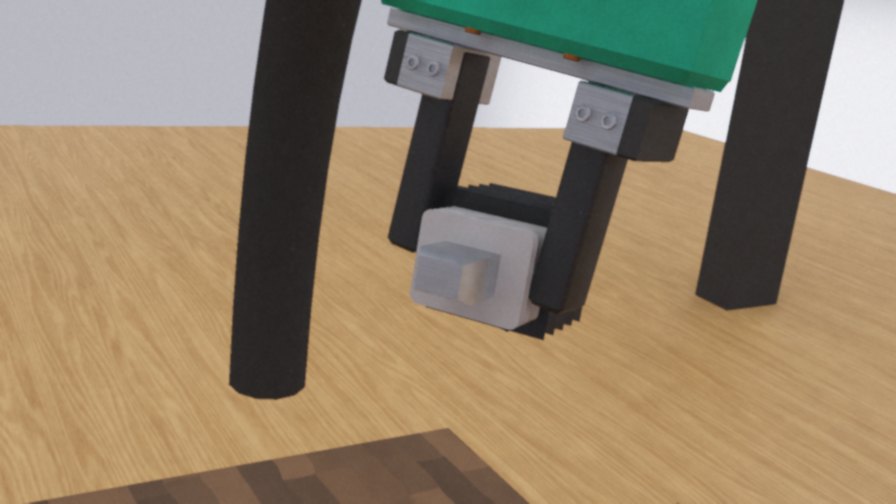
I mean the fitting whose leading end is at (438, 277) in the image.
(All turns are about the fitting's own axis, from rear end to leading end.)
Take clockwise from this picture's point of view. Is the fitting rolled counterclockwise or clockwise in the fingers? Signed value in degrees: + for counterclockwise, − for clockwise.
+6
